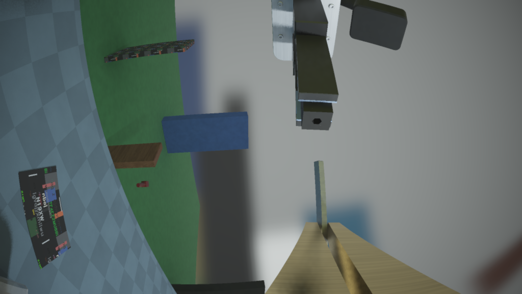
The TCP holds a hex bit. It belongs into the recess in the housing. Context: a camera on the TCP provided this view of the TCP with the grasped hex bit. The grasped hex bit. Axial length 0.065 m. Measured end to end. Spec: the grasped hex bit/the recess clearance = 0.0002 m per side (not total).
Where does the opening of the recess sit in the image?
(316, 121)

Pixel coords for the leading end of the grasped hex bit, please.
(318, 162)

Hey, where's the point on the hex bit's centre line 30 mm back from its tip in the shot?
(322, 227)

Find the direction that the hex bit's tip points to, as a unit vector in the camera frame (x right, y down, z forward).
[0.02, -0.91, 0.40]

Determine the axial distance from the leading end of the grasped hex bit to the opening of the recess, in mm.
27.1 mm

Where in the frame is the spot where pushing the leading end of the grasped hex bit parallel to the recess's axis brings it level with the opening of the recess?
(315, 117)

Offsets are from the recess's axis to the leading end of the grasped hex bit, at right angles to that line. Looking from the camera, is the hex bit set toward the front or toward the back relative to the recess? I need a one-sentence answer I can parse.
It is set toward the front.

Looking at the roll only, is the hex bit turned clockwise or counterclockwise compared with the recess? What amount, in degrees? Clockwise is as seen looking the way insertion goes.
Unclear from this view: somewhere between 31 degrees clockwise and 7 degrees counterclockwise. I'd look again from closer, or from another side.

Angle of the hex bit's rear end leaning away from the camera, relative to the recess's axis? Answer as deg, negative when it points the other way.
11

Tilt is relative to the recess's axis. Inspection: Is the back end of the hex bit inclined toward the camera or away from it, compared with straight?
The back end is inclined 11° away from the camera.

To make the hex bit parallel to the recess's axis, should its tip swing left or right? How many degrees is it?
right, 1 degree

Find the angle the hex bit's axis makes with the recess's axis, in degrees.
11 degrees
